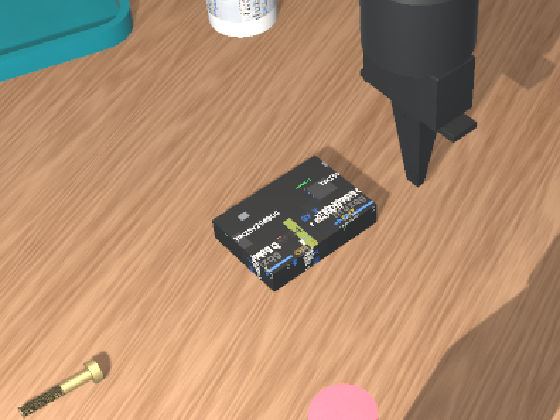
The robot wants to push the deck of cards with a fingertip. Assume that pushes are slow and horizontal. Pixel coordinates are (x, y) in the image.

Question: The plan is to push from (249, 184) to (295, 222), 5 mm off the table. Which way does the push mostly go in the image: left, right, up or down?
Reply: right

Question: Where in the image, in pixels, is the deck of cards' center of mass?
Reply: (295, 221)

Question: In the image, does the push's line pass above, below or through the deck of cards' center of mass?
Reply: Through it

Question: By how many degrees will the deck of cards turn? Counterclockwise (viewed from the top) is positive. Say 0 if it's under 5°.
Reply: 0
